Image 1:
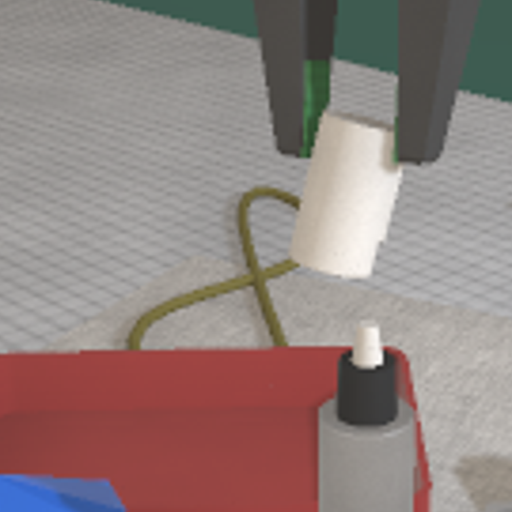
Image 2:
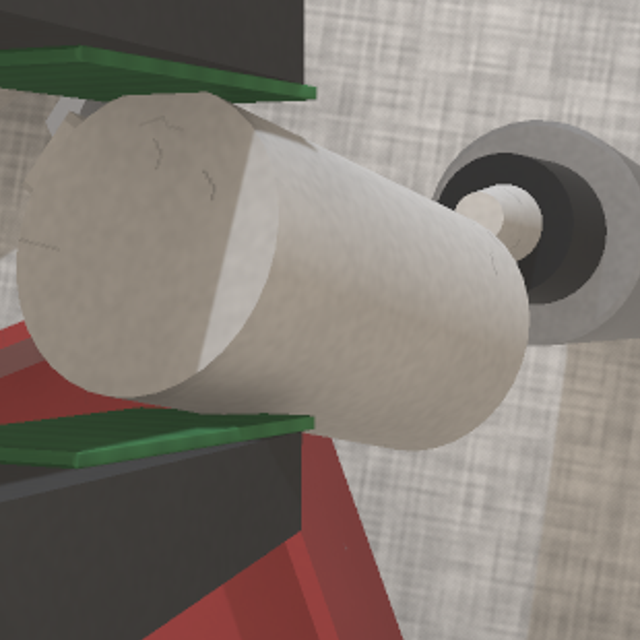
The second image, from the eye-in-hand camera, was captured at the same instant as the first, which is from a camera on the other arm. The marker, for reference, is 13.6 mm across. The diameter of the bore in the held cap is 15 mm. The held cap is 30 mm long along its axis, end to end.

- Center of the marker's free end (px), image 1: (367, 323)
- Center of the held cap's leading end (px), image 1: (329, 265)
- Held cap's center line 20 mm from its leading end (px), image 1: (352, 171)
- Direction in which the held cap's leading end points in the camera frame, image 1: [-0.23, 0.92, 0.33]
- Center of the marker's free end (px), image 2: (478, 217)
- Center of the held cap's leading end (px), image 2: (422, 330)
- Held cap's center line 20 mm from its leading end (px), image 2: (256, 275)
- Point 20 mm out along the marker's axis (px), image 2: (404, 198)
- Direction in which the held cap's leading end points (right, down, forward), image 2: [0.36, 0.21, 0.91]
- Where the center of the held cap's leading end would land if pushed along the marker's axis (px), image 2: (463, 329)
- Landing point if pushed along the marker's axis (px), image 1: (329, 316)
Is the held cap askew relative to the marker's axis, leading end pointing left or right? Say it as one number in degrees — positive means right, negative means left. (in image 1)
-14
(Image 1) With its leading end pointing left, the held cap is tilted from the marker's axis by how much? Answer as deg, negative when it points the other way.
14
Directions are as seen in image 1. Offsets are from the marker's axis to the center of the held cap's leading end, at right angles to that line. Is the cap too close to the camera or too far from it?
Too far
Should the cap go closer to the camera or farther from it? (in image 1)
Closer
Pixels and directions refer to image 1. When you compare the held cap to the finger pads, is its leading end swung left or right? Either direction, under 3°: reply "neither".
Left
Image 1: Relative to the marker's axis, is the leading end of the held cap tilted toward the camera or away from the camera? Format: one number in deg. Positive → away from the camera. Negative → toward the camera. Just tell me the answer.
-10
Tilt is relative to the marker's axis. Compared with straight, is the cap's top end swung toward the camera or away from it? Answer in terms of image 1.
The top end is swung away from the camera.
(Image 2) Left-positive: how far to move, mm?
-1 mm
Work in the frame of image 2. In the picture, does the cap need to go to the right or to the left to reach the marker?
It needs to go to the right.
